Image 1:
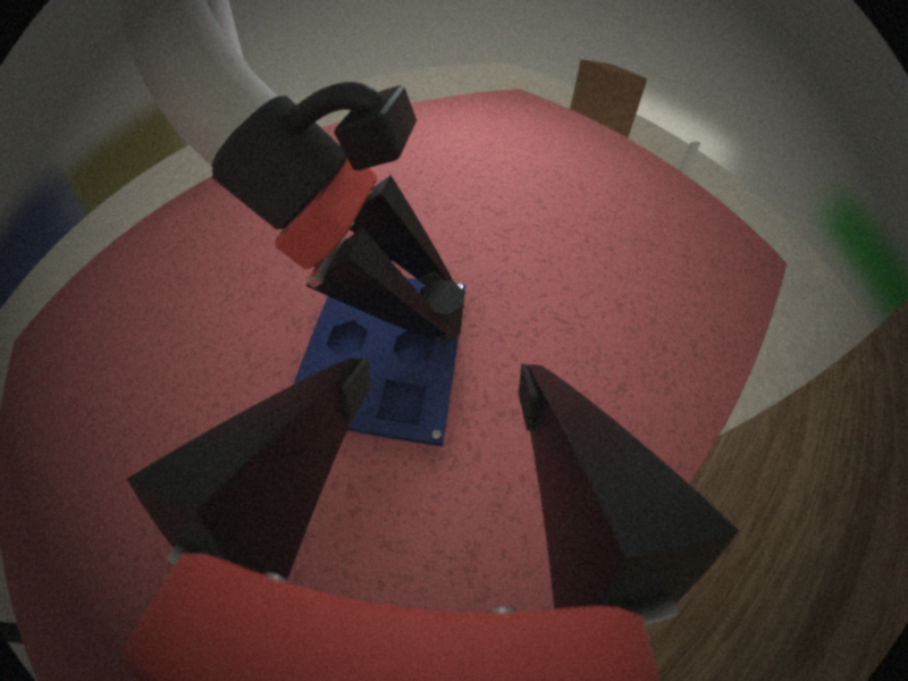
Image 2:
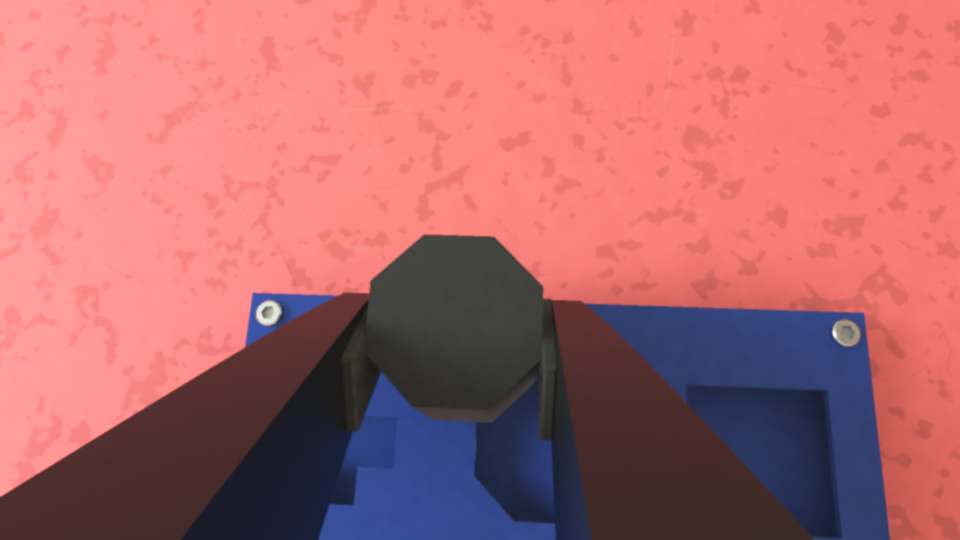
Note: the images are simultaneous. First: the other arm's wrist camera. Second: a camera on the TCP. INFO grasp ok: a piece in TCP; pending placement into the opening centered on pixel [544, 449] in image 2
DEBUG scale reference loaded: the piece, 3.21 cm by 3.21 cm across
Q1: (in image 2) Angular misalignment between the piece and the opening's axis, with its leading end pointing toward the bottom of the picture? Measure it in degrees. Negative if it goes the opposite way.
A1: 0
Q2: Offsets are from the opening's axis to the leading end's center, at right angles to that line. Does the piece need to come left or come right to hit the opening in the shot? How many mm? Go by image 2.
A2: Right, 18.2 mm
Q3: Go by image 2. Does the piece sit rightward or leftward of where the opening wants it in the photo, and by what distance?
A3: Leftward, 18.2 mm
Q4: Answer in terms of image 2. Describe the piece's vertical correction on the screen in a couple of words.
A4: Move it down
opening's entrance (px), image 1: [413, 346]
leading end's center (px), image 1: [442, 325]
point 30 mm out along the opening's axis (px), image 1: [411, 325]
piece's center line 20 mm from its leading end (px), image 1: [442, 311]
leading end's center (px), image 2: [466, 352]
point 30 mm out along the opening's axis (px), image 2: [552, 446]
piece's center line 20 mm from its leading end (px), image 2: [461, 336]
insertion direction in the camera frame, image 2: [0.04, 0.27, 0.96]
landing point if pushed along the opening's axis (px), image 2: [468, 356]
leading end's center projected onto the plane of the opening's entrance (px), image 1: [442, 330]
